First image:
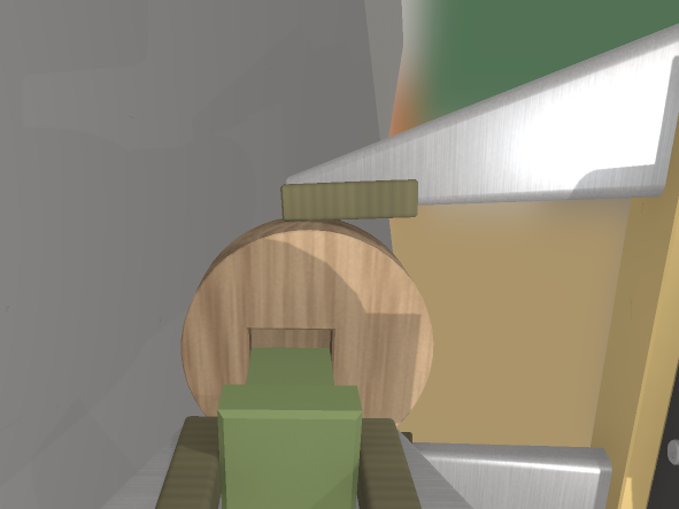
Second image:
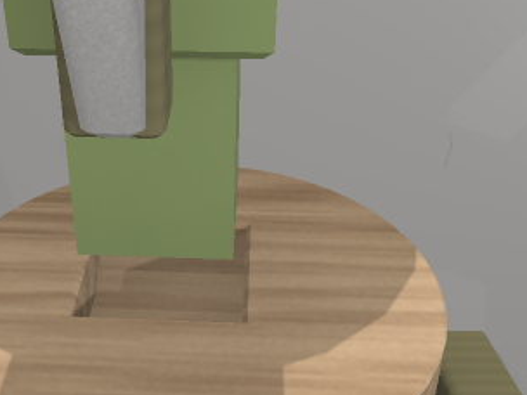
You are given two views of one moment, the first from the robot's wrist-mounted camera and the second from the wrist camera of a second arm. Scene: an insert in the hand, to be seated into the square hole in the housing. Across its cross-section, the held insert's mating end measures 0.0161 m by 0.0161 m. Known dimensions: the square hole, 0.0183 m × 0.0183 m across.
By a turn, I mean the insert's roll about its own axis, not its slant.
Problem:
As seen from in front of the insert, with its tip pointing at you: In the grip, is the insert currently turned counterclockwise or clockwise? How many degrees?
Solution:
0.0 degrees
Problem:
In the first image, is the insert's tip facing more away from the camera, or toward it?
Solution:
Away
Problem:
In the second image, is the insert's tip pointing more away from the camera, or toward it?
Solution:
Away
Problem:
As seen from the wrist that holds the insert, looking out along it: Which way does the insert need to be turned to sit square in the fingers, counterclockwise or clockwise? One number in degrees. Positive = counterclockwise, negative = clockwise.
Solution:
0.0
